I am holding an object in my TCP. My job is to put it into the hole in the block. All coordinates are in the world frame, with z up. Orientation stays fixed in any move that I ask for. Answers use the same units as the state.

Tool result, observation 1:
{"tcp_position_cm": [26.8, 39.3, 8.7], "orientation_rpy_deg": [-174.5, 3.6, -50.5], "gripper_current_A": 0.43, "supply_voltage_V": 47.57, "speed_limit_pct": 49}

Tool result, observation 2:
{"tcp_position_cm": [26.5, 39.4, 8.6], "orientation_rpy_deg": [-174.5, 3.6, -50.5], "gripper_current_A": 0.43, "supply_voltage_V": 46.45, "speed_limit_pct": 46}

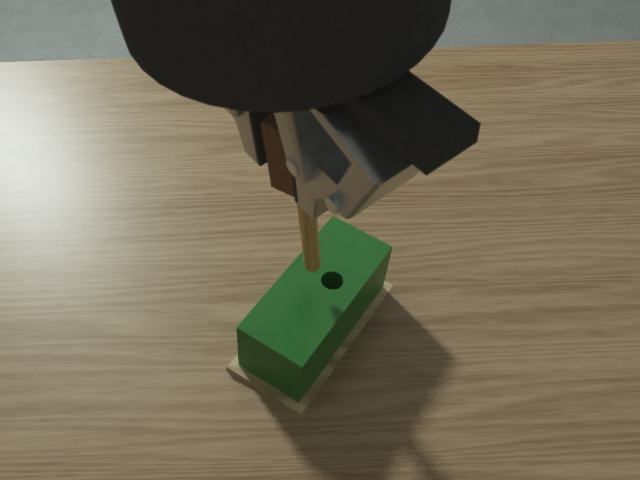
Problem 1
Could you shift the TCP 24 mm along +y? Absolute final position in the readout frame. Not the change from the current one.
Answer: [26.5, 41.8, 8.6]
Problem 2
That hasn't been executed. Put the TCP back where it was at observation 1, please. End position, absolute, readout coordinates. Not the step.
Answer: [26.8, 39.3, 8.7]
